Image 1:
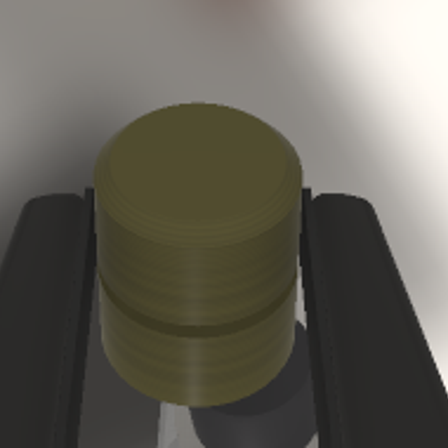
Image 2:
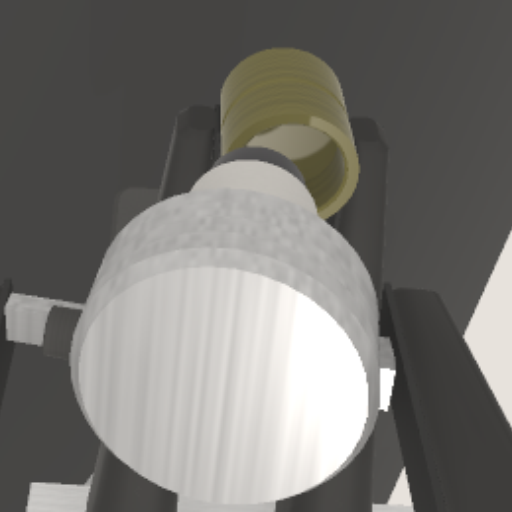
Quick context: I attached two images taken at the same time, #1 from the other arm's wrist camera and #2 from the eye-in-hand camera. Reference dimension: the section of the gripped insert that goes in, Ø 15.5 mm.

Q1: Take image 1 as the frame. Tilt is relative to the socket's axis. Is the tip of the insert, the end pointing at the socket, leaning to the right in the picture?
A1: No

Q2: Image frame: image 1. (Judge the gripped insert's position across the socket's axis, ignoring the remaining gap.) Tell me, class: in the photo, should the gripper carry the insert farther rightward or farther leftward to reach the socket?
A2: It should carry it farther leftward.

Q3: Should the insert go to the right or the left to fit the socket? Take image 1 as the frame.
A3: It should go to the left.

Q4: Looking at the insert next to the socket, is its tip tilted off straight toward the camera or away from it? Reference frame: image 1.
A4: Its tip is tilted off toward the camera.

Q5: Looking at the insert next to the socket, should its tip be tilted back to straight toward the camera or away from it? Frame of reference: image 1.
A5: Its tip should be tilted back away from the camera.
